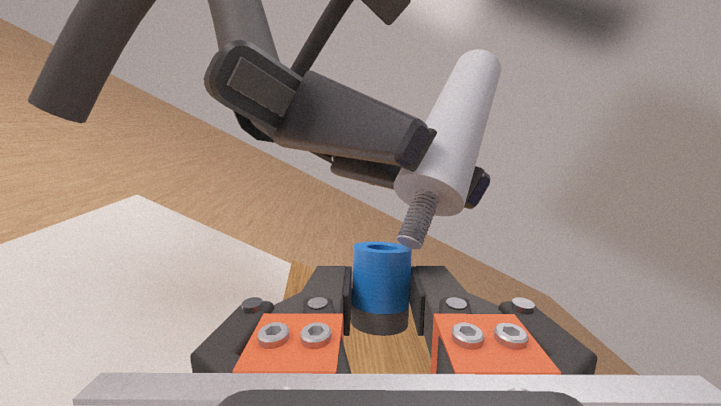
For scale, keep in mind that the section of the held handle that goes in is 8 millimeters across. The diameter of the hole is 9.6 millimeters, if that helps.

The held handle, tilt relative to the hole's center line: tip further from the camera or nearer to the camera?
nearer
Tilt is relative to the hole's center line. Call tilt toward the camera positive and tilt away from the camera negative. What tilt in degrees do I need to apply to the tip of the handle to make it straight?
-30°
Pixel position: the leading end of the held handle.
[408, 243]
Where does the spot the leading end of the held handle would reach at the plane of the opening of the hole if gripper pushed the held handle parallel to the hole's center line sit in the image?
[408, 252]
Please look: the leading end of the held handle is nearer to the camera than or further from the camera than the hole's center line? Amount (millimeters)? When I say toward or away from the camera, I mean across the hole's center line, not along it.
5.5 mm nearer
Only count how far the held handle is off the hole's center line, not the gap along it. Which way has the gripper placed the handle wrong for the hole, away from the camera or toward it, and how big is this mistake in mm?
Toward the camera, 5.5 mm.
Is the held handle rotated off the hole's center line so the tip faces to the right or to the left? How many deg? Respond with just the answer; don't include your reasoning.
19° left
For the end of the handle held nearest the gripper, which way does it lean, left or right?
right
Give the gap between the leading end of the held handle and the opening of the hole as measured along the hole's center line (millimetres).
2.5
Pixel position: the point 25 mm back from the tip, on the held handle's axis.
[435, 175]
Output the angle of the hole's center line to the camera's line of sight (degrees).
79
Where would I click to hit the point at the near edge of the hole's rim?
[381, 249]
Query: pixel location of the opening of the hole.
[382, 246]
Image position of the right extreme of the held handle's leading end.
[421, 248]
